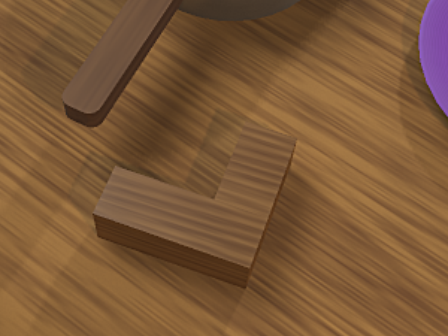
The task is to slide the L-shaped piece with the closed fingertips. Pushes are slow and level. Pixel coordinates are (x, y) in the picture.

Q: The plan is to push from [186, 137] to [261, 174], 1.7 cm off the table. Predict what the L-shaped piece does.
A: It slides, and turns clockwise by about 25° (seen from above).
